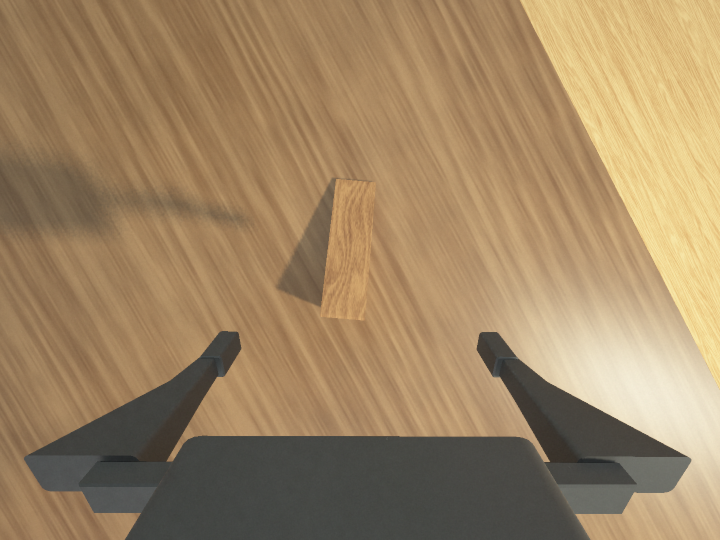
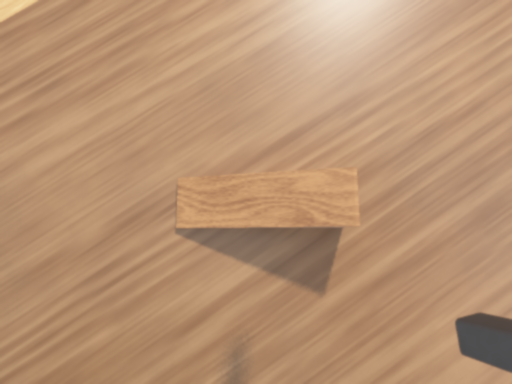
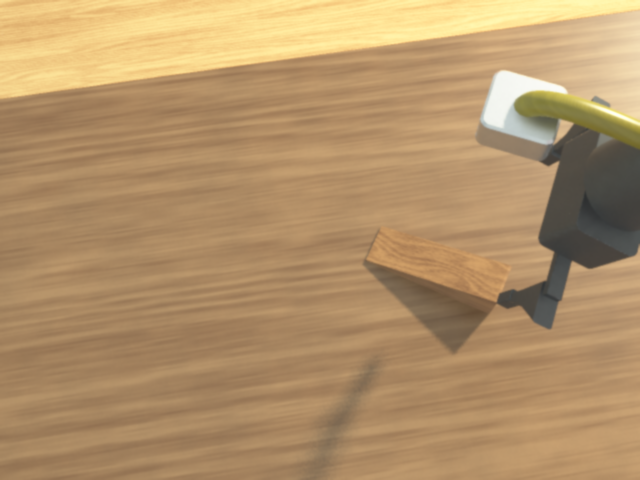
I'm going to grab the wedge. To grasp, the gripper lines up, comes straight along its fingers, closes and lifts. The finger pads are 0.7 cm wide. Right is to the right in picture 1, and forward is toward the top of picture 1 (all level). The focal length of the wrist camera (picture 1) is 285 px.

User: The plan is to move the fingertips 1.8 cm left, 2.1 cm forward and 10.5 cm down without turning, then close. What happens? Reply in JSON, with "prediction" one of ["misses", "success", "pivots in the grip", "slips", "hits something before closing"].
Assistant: {"prediction": "success"}
